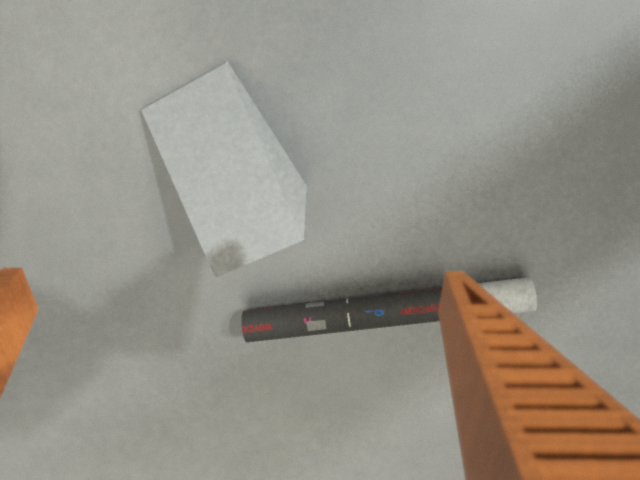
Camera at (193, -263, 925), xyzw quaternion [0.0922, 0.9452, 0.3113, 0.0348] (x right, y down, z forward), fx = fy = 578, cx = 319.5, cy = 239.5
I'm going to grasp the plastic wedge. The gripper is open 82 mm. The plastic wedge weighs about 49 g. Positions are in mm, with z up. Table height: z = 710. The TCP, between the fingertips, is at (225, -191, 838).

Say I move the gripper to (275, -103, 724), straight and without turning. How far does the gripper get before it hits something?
All the way

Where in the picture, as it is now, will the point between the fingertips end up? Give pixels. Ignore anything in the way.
(214, 282)

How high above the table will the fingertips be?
14 mm
